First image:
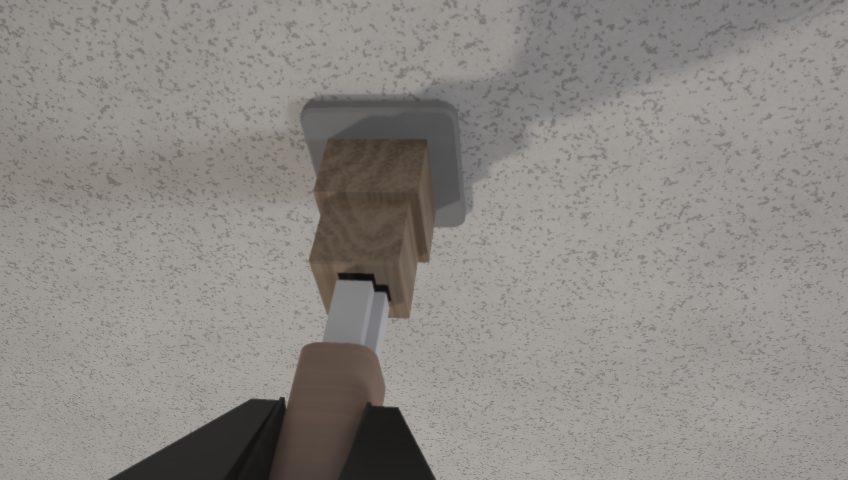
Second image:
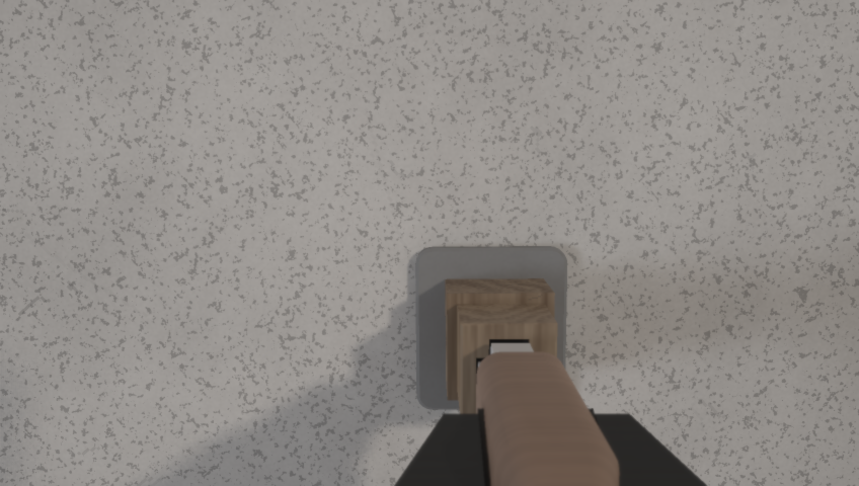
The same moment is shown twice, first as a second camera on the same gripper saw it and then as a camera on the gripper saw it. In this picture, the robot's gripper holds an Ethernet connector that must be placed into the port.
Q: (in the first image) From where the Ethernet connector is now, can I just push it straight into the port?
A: Yes. It's lined up and straight, so push it straight in.
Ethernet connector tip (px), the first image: (359,298)
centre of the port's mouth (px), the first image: (360,292)
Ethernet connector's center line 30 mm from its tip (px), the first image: (328,447)
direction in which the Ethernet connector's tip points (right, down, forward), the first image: [0.11, -0.76, 0.64]
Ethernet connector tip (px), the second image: (509,375)
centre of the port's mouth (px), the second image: (508,372)
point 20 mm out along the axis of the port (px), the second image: (522,414)
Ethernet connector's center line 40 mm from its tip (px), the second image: (543,478)
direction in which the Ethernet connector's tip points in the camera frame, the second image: [0.00, -0.14, 0.99]
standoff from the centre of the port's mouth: 1.5 mm
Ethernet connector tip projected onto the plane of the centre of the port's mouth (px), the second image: (508,373)
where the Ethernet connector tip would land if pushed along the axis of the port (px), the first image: (360,292)
